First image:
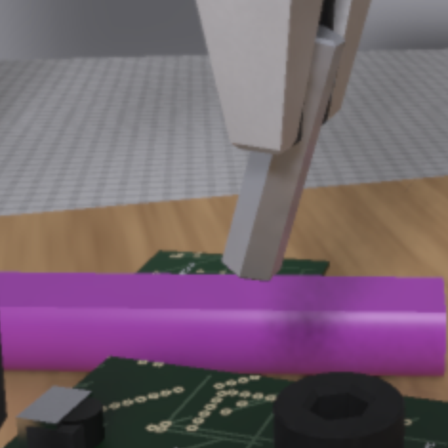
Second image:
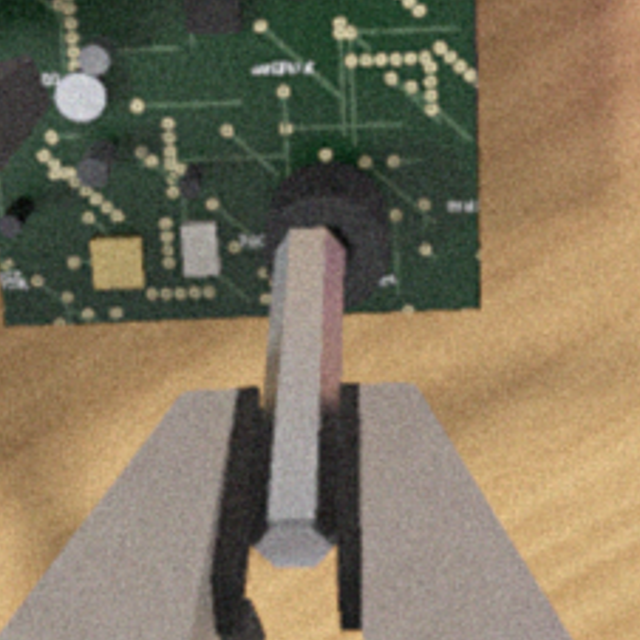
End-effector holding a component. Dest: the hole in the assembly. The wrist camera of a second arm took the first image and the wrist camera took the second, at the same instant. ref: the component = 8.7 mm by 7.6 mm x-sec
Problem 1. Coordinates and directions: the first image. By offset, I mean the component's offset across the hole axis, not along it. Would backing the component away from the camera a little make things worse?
Yes

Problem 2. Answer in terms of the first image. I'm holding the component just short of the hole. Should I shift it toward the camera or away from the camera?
I should shift it toward the camera.

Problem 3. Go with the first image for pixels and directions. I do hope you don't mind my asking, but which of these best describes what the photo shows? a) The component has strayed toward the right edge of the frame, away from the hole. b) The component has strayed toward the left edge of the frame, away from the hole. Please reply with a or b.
b

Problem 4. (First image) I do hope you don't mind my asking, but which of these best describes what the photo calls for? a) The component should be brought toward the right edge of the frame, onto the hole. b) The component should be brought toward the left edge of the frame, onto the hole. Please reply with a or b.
a

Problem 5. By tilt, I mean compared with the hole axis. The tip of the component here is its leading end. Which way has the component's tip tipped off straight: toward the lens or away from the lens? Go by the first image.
Away from the lens, by 7°.

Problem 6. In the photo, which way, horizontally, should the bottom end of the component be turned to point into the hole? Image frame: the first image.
Right

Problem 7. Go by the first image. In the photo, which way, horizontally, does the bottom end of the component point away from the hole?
Left
